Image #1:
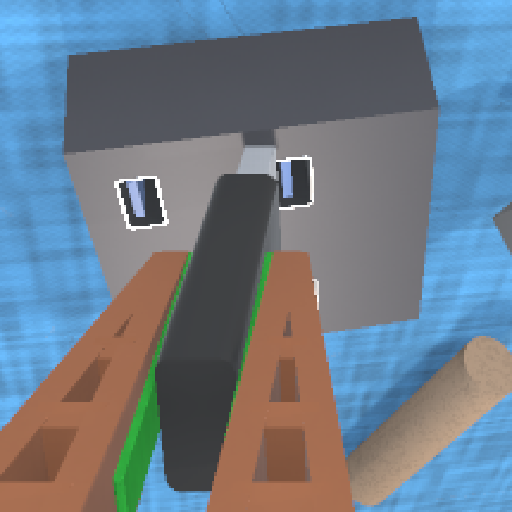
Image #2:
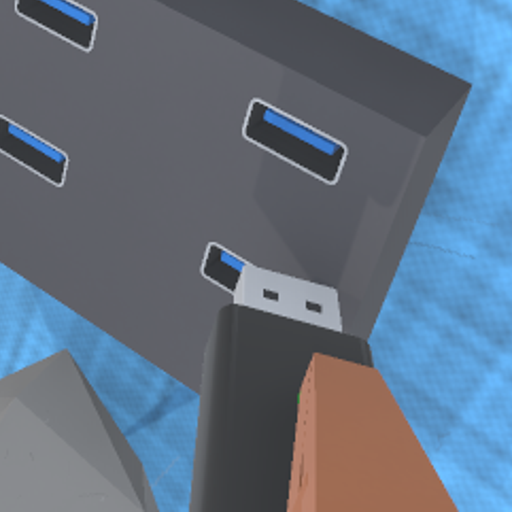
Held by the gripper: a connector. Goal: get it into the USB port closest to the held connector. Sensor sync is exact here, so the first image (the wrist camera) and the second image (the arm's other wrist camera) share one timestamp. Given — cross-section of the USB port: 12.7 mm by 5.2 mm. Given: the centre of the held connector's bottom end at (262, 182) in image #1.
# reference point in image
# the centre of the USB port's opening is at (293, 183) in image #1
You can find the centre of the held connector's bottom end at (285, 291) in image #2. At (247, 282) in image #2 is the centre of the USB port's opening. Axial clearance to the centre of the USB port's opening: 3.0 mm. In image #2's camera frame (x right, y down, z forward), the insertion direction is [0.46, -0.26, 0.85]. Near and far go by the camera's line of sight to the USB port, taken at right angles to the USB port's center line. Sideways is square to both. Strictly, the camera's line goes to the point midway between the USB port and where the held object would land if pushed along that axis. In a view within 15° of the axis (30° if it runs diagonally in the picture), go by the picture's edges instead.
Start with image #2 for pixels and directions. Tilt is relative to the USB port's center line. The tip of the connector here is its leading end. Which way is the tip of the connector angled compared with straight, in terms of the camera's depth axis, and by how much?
Away from the camera, 20°
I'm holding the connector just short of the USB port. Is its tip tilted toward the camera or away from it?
Away from the camera.
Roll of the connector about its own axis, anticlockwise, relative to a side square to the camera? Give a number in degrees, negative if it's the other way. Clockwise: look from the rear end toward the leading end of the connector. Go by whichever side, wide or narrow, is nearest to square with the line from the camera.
-20
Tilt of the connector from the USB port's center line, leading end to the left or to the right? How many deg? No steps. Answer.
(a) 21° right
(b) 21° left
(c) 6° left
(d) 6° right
b
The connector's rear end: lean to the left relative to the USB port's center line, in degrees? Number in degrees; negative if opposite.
-21
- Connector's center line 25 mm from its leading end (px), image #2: (291, 429)
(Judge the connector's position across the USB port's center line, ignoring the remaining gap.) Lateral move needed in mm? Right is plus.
-4 mm
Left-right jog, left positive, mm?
4 mm
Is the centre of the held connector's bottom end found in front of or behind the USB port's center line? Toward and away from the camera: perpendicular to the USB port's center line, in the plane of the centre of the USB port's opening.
In front
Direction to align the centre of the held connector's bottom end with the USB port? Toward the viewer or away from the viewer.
Away
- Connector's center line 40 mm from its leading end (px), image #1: (213, 372)
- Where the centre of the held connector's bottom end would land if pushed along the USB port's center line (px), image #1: (260, 165)
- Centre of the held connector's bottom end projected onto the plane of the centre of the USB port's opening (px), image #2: (296, 278)
